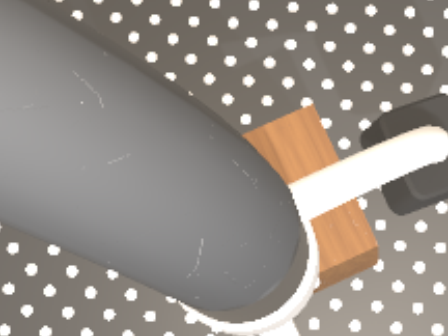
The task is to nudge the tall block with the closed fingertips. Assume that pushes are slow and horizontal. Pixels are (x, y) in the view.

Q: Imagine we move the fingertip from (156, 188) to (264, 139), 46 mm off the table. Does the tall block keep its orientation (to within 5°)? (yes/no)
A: no
